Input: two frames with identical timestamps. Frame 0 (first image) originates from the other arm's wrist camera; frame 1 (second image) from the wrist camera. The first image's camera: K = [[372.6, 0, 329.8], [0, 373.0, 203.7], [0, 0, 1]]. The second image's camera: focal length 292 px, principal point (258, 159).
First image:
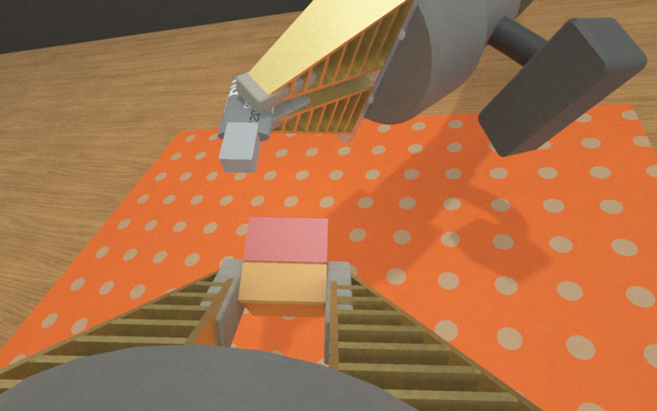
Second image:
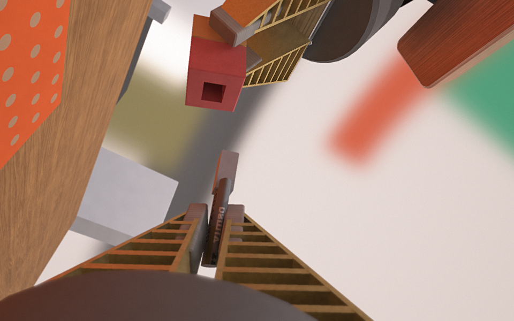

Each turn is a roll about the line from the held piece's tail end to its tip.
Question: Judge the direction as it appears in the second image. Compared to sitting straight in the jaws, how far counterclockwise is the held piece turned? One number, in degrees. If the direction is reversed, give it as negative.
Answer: -14
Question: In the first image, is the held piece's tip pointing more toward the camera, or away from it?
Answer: toward
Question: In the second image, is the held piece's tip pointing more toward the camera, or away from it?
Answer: away
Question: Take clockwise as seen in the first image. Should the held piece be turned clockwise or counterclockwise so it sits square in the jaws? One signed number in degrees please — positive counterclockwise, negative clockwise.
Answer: -14
